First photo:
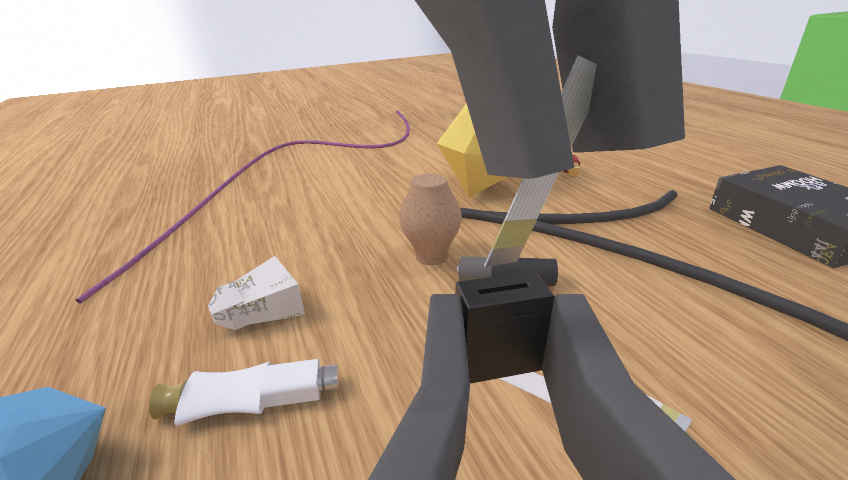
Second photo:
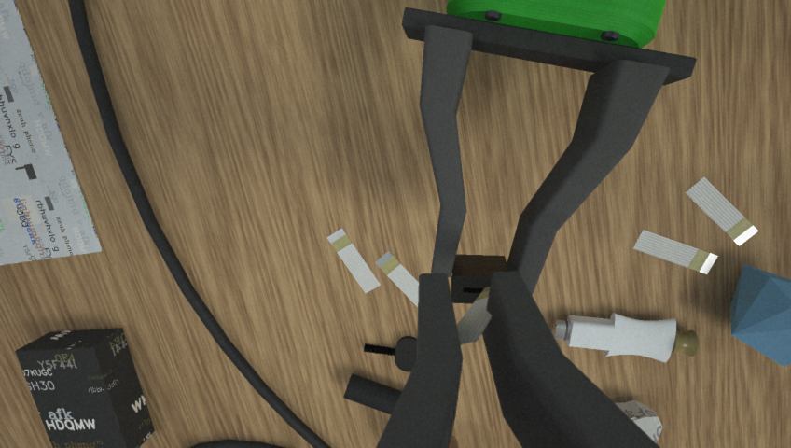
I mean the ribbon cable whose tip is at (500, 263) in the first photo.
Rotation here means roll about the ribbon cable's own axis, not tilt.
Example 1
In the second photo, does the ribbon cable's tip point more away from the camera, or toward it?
away
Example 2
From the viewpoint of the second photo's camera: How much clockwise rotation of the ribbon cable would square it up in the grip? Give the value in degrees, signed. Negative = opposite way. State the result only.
28
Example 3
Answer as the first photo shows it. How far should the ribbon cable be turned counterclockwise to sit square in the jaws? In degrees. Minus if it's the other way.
-28
